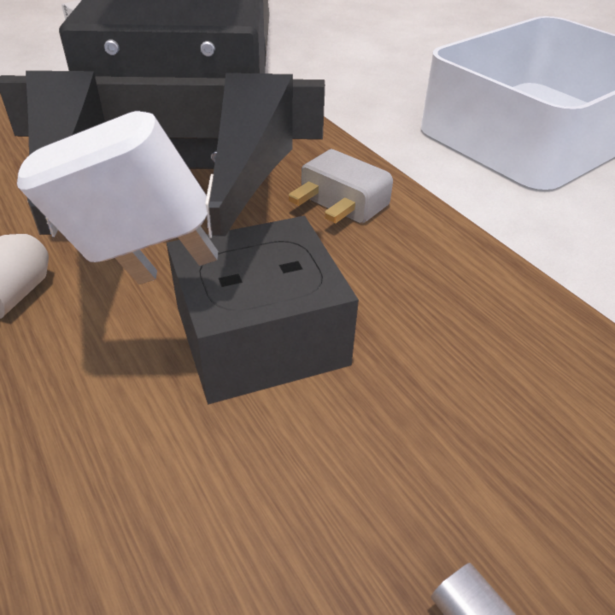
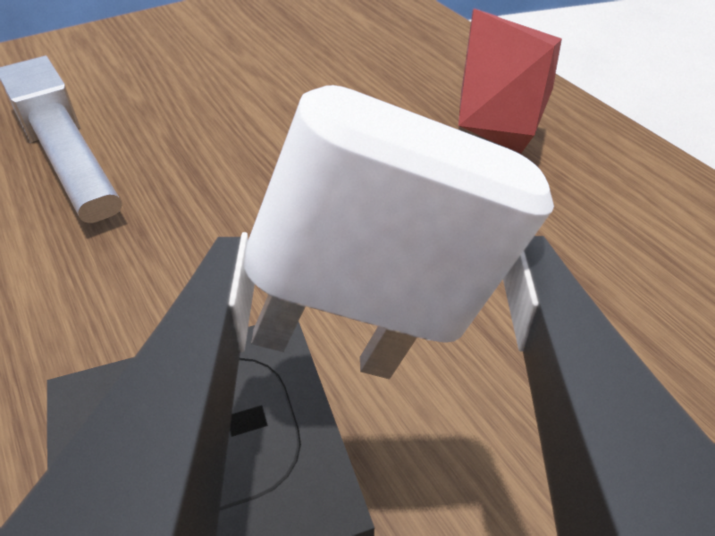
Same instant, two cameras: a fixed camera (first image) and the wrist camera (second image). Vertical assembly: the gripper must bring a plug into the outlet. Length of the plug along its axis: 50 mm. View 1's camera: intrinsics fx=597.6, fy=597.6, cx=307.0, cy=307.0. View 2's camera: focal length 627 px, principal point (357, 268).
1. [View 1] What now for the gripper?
Swing the plug's top 23.1 degrees right and 3.4 degrees farther from the camera, pivoting on its lower end. Twist it 19.3 degrees counterclockwise, as seen from its top. Shift the plug 26.9 mm right and 7.4 mm farther from the camera. Then slide it straight in.

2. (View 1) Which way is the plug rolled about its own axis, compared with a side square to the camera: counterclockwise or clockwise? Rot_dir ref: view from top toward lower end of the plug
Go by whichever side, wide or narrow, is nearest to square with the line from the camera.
clockwise

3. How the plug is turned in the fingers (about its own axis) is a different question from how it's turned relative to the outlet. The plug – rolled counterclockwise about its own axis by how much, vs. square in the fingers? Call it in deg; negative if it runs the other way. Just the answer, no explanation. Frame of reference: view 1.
1.4
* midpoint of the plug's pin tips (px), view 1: (178, 269)
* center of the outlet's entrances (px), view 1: (261, 273)
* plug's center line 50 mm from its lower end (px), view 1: (80, 145)
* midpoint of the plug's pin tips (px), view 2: (321, 356)
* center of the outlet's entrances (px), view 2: (191, 437)
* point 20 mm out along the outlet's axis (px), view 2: (169, 378)
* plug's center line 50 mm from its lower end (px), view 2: (437, 142)
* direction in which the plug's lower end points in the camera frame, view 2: [-0.38, 0.72, 0.58]
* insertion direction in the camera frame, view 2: [0.00, 0.70, 0.72]
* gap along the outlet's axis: 11.1 mm
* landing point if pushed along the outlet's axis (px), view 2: (324, 388)
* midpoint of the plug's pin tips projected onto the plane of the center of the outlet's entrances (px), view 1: (183, 295)

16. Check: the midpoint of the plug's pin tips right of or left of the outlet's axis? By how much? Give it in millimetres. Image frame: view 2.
right, 27.6 mm

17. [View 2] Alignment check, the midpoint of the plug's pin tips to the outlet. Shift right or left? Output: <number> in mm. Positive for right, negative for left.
-27.6

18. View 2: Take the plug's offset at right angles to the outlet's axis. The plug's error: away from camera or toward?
Away from the camera.
